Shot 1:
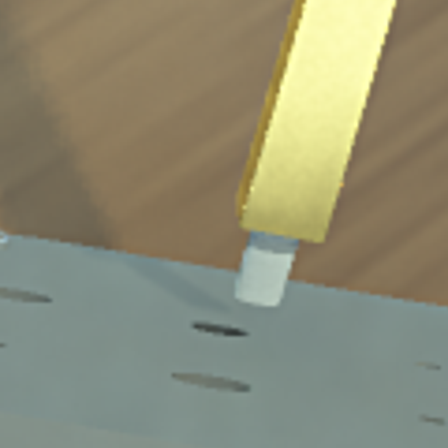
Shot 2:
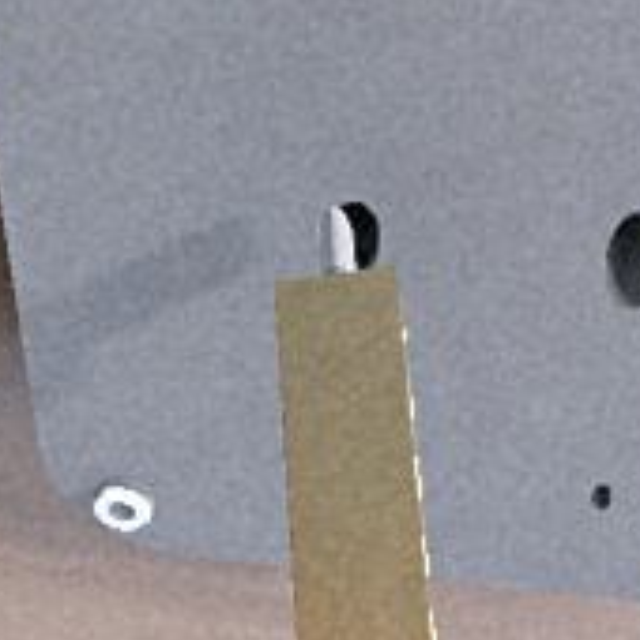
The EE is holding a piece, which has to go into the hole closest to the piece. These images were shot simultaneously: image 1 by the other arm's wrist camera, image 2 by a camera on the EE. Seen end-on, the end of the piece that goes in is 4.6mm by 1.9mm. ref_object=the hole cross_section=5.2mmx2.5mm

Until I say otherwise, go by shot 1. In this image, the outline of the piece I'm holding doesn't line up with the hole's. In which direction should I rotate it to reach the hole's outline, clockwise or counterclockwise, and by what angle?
Clockwise, 7°.
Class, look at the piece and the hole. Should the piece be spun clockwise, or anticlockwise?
clockwise
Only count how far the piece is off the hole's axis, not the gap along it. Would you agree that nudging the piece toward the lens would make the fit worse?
No
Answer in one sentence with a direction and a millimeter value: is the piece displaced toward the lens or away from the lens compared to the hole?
It is displaced 0.7 mm away from the lens.
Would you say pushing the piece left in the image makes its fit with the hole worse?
No
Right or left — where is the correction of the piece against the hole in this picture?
Left
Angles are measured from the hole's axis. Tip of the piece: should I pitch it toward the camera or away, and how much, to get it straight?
Toward, 11°
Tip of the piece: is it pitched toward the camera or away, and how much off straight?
Away, 11°
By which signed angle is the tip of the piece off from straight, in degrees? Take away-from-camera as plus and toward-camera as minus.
+11°
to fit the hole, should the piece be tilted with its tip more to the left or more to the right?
right
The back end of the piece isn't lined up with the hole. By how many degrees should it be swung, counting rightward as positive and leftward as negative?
-5°
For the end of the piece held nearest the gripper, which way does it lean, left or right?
right
